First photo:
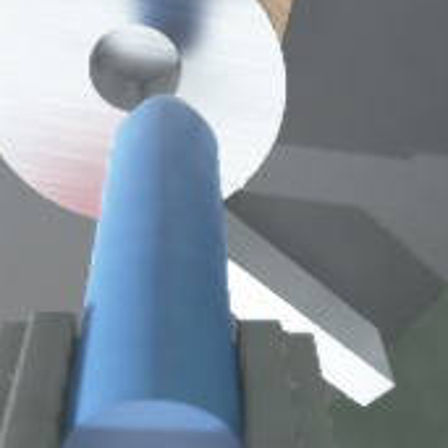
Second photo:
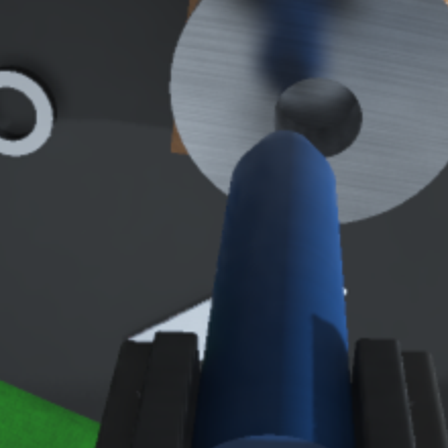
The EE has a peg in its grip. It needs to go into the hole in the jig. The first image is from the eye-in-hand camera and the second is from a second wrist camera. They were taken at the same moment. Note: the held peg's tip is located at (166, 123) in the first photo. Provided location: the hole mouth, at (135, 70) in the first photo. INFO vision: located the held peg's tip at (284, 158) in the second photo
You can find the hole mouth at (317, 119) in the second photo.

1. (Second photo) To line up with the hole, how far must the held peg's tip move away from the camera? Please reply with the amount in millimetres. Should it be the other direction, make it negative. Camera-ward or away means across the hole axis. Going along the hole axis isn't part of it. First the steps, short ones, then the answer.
The second photo: tip at (284, 158), hole at (317, 119)
The first photo: tip at (166, 123), hole at (135, 70)
Let g be the gap along the axis, d the offset away from the second photo's camera, and s the offset to the right in the second photo
s ≈ -8.4 mm
In the second photo it looks 9.0 mm out along the axis: 0.41 g + 0.91 d + 0.04 s = 9.0
In the first photo it looks 10.9 mm out along the axis: 0.39 g - 0.91 d + 0.14 s = 10.9
Solving: g = 26.8 mm, d = -1.8 mm
=> +1.8
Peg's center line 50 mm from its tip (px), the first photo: (161, 247)
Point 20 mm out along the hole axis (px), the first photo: (131, 103)
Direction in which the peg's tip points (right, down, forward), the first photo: [-0.05, -0.58, 0.82]
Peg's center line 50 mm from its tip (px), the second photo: (279, 282)
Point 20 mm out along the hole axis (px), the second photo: (319, 152)
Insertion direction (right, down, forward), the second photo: [-0.05, -0.58, 0.82]
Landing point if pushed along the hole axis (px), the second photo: (286, 112)
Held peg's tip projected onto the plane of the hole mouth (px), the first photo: (167, 77)
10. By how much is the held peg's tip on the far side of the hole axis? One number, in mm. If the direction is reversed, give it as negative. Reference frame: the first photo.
+1.0
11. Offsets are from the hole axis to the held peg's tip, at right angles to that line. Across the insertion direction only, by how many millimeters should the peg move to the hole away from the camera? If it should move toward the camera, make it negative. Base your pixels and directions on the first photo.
-1.0 mm
